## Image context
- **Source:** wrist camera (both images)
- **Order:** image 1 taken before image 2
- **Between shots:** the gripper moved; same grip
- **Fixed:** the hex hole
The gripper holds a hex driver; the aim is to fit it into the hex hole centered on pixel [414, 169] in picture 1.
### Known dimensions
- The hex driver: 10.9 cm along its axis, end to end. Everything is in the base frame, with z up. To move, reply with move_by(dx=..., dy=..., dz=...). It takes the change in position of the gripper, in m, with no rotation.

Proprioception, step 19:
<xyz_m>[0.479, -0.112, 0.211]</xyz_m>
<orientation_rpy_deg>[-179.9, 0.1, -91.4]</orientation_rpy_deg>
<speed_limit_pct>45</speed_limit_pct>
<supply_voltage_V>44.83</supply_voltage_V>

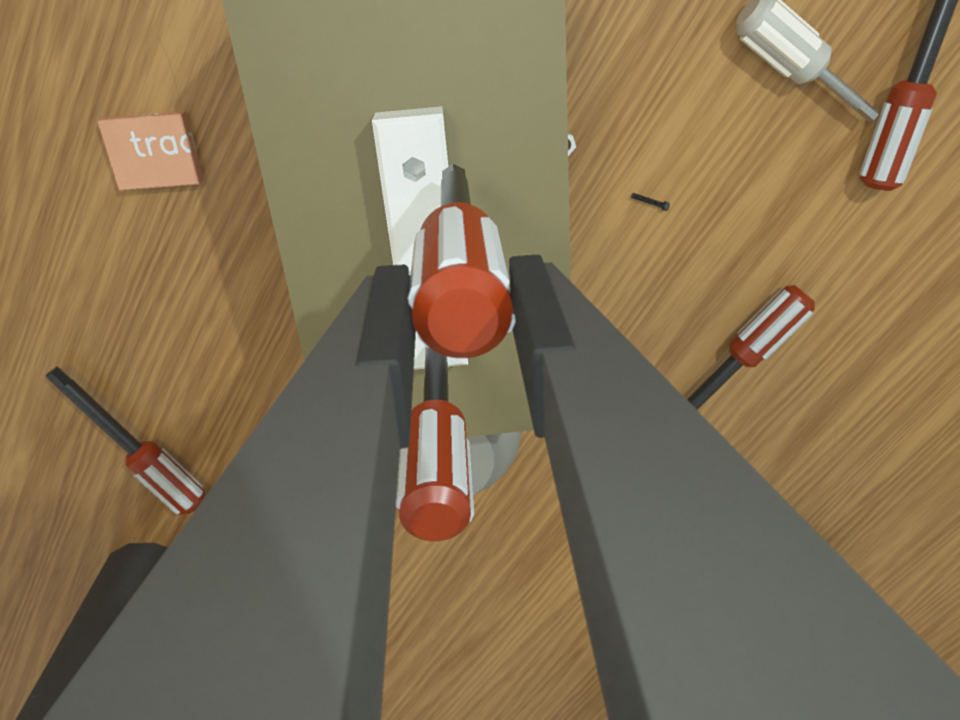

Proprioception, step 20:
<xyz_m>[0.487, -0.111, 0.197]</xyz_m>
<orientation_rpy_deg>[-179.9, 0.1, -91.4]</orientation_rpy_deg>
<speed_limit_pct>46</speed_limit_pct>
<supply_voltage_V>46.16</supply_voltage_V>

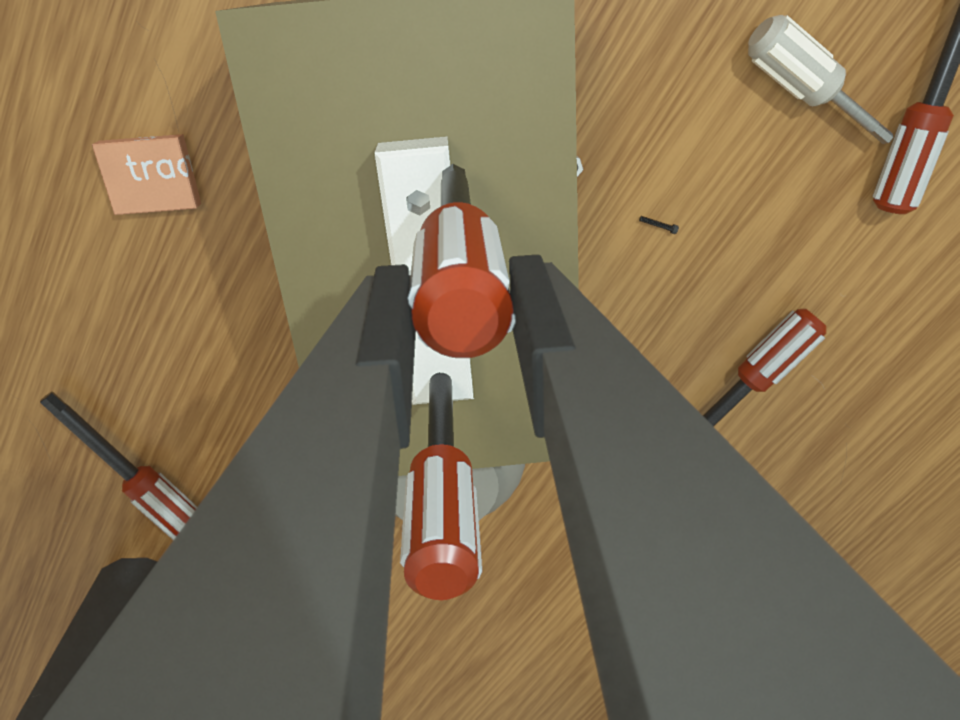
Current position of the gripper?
[0.487, -0.111, 0.197]
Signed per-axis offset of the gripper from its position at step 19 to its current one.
[0.008, 0.001, -0.014]
